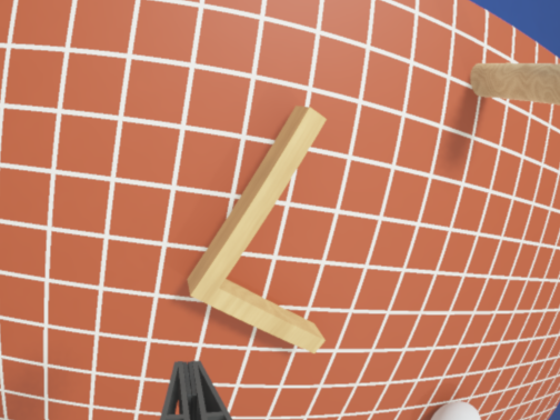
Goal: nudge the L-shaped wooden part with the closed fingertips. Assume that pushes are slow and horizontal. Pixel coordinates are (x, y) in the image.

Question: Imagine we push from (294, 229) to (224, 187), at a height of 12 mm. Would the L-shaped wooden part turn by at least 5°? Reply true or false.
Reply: true

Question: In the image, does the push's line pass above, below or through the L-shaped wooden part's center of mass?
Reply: Above it

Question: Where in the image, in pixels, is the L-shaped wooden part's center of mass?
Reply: (260, 254)

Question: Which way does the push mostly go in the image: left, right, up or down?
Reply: left
